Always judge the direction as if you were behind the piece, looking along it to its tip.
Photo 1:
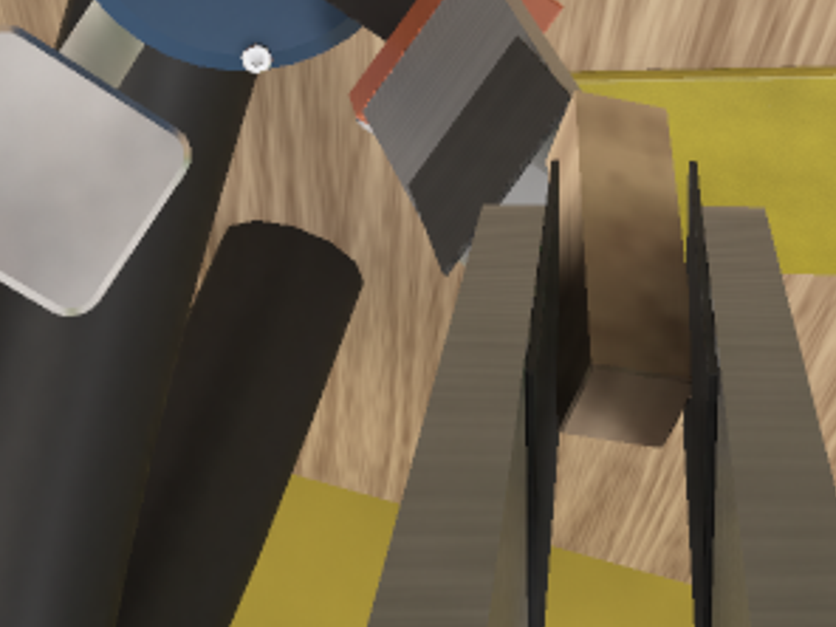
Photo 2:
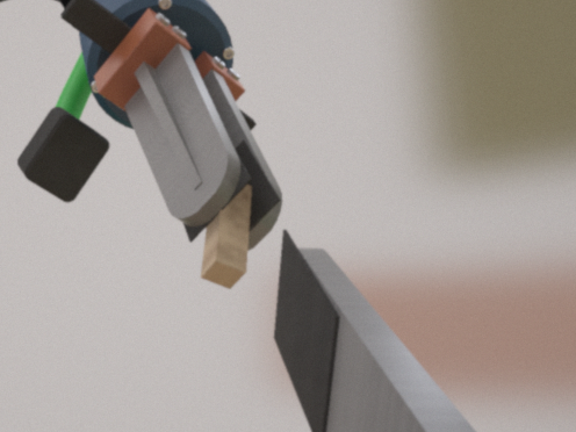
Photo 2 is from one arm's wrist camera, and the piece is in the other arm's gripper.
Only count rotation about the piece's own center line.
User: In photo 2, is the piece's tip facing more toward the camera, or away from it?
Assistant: Toward

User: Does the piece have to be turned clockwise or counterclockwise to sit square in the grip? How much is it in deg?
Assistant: Counterclockwise, 18°

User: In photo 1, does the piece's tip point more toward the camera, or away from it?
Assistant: Away
